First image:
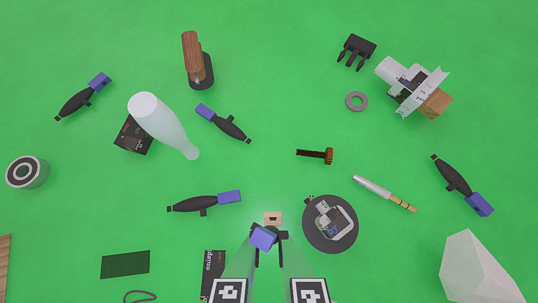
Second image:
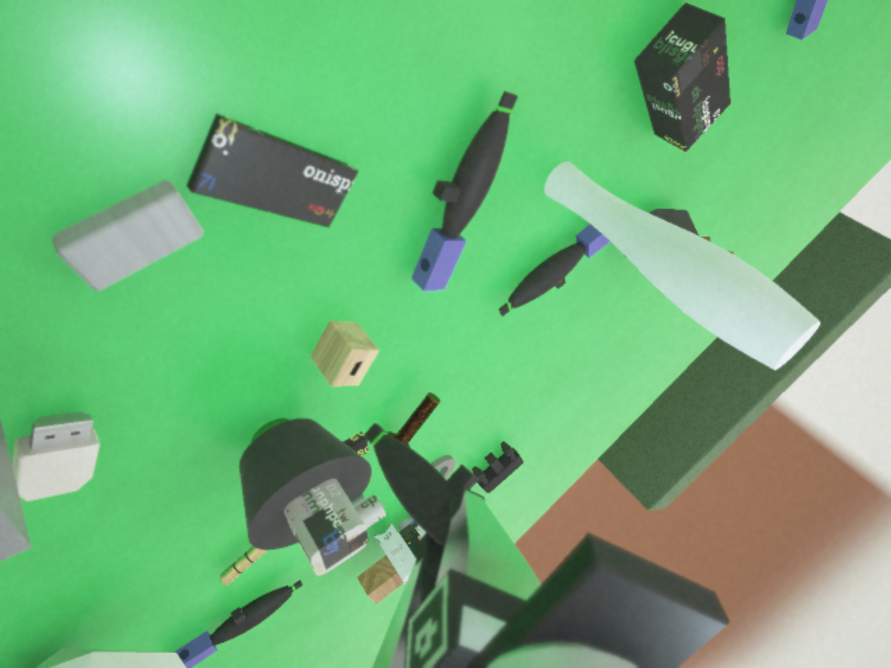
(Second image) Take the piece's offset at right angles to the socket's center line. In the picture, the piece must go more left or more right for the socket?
More right
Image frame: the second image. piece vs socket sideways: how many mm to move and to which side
8.3 mm, right
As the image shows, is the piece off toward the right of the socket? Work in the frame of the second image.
No
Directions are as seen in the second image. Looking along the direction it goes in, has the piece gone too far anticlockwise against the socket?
No
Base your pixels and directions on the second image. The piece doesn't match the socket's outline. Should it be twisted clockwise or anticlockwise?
anticlockwise
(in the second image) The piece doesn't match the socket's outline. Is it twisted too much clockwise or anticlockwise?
clockwise
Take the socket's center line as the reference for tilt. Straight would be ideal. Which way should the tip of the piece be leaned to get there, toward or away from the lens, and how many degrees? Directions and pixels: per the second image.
Toward the lens, 6°
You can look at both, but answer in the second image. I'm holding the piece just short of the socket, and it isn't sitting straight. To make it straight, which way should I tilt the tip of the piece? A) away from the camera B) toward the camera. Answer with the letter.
B
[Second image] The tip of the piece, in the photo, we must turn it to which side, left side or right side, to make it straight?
right
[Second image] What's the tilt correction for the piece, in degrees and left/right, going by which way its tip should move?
4° right
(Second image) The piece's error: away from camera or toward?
Toward the camera.
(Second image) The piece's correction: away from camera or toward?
Away from the camera.
